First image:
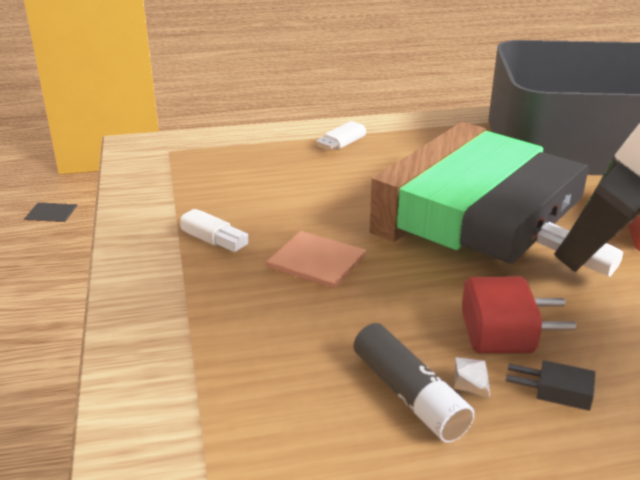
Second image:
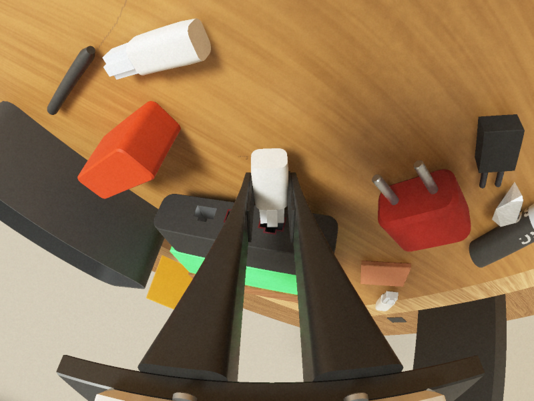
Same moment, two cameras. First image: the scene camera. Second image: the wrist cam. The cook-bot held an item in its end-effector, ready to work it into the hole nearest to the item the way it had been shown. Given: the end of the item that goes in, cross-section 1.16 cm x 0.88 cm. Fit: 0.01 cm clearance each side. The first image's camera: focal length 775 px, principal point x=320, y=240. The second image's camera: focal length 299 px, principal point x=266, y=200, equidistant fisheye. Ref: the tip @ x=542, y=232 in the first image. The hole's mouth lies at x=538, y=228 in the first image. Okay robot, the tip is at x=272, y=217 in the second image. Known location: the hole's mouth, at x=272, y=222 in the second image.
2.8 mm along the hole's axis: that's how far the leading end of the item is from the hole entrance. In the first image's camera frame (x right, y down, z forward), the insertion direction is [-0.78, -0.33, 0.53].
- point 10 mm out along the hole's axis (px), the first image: x=555, y=234
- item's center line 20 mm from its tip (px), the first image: x=575, y=246
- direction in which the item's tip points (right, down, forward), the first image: [-0.75, -0.40, 0.53]
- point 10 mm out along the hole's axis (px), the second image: x=270, y=212
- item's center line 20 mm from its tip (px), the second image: x=271, y=193
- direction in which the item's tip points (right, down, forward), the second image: [0.04, 0.59, 0.81]
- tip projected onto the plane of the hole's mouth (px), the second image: x=272, y=220
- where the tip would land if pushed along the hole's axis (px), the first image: x=538, y=230
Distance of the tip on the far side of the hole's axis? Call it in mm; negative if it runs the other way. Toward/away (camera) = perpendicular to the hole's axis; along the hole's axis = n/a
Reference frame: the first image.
1
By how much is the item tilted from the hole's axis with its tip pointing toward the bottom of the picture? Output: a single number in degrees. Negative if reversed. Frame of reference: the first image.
-4
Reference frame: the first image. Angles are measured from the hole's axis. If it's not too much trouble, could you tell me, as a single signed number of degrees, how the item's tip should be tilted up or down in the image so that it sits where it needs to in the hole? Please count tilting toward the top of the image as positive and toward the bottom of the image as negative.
-4°
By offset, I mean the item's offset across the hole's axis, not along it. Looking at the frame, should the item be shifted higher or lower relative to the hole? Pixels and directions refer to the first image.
Higher
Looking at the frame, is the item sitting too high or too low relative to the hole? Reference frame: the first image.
Too low
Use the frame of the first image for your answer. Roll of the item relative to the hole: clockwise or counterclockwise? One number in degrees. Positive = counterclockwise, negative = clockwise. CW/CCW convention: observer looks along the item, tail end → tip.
14
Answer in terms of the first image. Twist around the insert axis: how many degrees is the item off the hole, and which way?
14°, counterclockwise
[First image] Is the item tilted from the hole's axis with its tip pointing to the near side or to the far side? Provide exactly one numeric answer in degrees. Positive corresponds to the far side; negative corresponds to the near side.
1
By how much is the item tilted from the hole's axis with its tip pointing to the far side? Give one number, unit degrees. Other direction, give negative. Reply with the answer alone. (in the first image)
1
